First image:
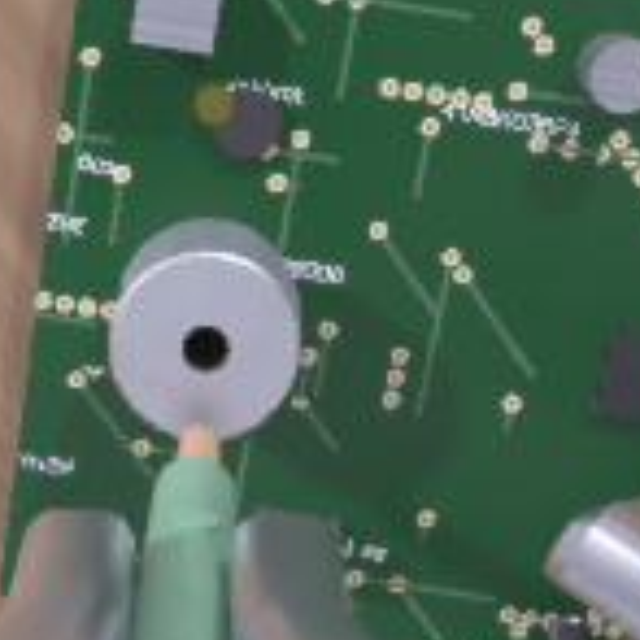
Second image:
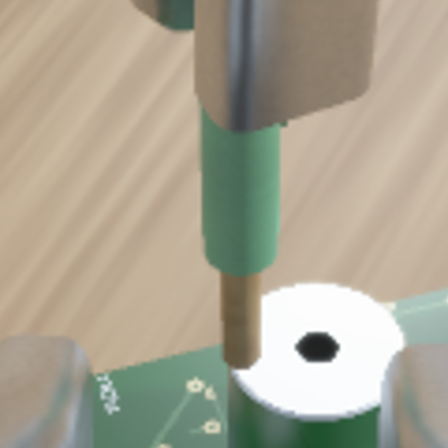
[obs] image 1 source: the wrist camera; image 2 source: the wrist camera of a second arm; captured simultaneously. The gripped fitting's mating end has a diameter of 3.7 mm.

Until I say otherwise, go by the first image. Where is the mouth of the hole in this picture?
[205, 349]

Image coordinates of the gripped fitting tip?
[199, 442]

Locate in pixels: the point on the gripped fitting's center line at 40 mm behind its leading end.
[183, 610]

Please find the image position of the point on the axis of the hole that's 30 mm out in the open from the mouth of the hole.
[201, 450]

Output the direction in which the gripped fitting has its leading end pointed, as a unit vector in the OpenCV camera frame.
[0.06, -0.36, 0.93]

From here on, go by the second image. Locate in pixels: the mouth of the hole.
[317, 347]

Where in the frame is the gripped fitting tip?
[241, 357]

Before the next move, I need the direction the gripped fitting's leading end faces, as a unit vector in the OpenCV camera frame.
[0.02, 0.64, 0.77]

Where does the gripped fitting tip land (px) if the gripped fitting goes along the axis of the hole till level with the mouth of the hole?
[241, 372]

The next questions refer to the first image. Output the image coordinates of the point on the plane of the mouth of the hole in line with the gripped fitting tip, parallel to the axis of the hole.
[200, 435]

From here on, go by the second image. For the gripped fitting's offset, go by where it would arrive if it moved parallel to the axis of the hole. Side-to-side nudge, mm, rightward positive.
7 mm

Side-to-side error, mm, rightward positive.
-7 mm

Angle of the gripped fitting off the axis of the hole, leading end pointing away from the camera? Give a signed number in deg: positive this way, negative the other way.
-0.7

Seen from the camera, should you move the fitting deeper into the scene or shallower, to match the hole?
Deeper

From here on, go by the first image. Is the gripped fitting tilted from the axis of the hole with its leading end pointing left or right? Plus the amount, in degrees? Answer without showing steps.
Right, 0.9°

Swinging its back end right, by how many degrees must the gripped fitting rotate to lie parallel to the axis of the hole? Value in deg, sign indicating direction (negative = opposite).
0.9
